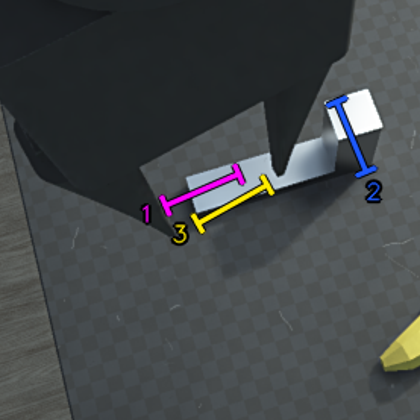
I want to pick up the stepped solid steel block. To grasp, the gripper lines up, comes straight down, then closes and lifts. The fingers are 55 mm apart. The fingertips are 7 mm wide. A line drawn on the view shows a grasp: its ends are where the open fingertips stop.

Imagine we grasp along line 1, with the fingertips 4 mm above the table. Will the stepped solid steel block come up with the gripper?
No
